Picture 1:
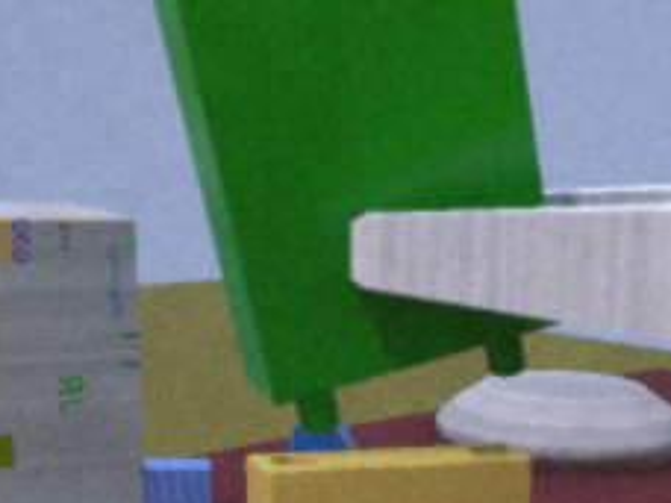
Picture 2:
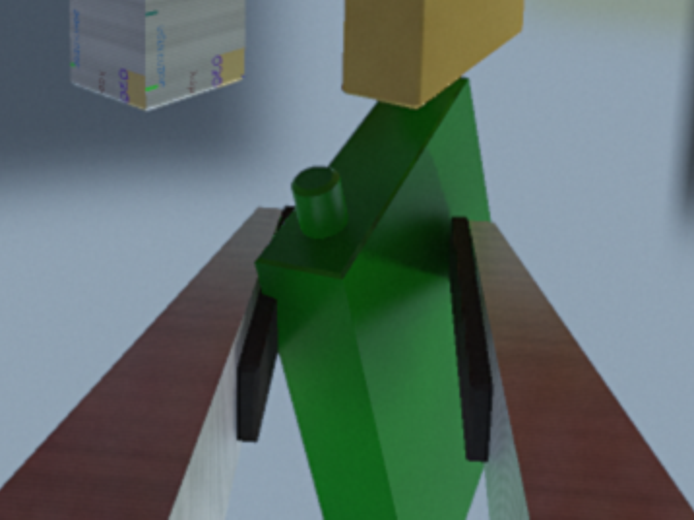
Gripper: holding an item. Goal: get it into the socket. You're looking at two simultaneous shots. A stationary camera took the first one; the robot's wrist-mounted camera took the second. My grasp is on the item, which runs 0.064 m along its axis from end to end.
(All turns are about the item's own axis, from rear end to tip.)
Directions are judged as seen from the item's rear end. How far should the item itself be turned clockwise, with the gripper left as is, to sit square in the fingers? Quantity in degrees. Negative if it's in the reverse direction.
22
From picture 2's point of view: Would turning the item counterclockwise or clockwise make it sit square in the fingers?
counterclockwise
